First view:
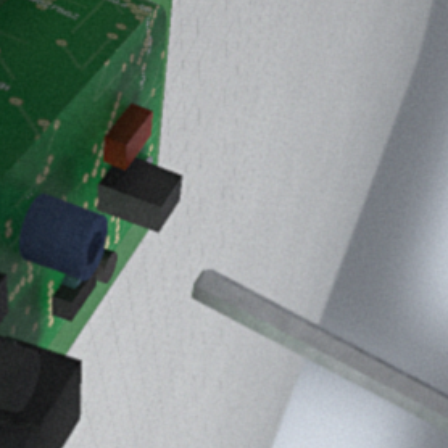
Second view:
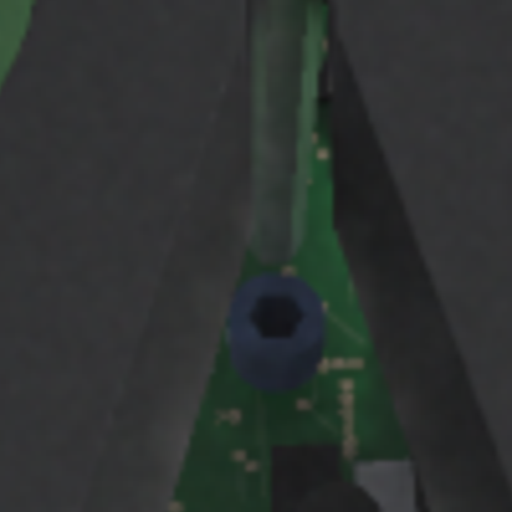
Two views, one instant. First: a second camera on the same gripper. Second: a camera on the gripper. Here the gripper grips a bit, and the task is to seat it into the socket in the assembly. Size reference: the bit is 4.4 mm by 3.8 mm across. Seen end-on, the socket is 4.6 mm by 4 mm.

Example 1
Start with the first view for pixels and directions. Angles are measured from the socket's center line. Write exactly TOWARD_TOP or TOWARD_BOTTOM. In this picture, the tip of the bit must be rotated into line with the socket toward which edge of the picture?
TOWARD_BOTTOM

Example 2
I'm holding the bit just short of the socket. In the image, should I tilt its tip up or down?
Down

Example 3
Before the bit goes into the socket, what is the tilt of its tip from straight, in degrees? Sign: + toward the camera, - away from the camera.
-8°
